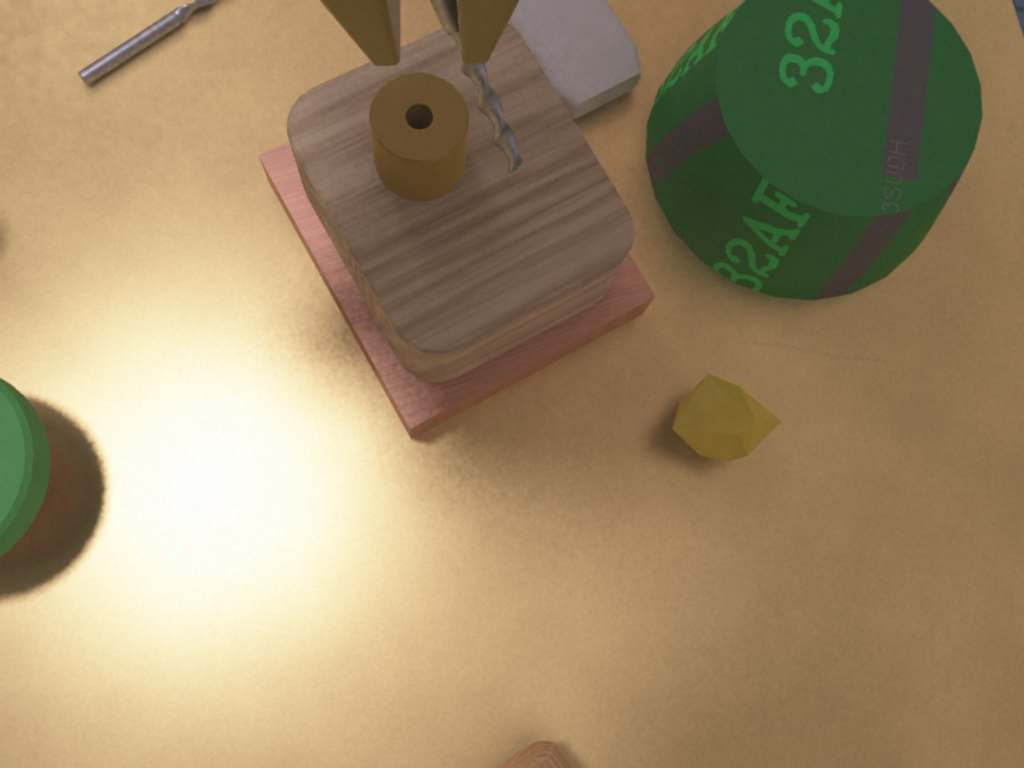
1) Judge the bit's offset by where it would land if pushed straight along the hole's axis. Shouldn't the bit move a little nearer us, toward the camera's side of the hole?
No
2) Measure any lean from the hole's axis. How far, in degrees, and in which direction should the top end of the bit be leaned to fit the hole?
19.6° to the right
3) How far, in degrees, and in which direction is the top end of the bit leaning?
19.6° to the left
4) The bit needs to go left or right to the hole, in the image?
Left
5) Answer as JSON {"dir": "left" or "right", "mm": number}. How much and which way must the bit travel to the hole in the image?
{"dir": "left", "mm": 15.6}
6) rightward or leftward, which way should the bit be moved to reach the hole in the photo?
leftward
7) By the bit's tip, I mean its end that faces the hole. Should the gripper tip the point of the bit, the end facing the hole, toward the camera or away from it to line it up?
Away from it
